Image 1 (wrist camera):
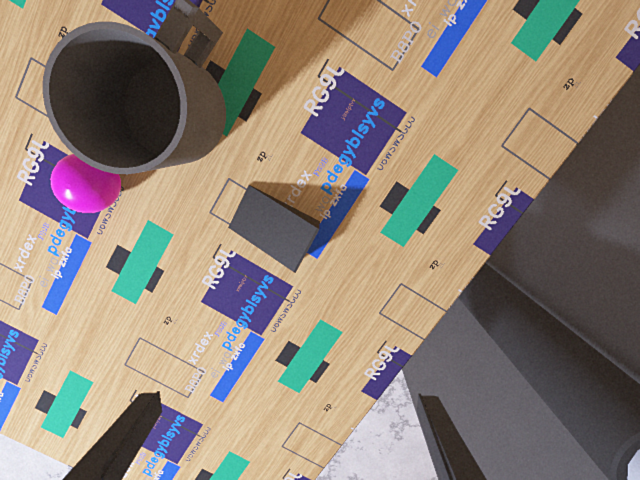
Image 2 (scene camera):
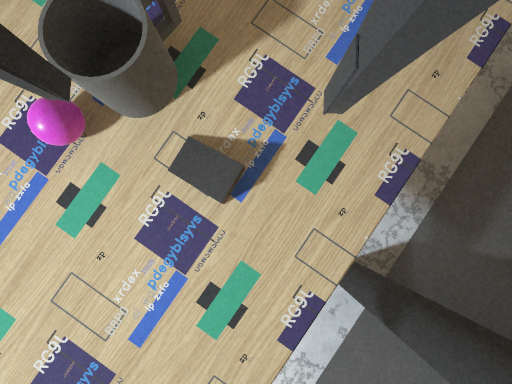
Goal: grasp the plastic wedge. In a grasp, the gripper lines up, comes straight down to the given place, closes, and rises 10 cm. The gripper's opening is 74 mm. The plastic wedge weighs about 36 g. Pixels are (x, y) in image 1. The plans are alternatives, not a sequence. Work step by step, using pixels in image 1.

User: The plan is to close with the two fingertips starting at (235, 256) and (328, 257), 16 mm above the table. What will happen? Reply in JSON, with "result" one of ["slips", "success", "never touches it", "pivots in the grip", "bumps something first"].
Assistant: Way in: clear.
The fingers overlap it by 13 mm from their tips.
They meet a corner or a slope.
That's too steep for friction to hold.
Answer: {"result": "slips"}

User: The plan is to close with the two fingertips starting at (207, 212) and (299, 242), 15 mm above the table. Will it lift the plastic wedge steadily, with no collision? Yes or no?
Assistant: Way in: a finger hits the plastic wedge at (302, 251).
Answer: No
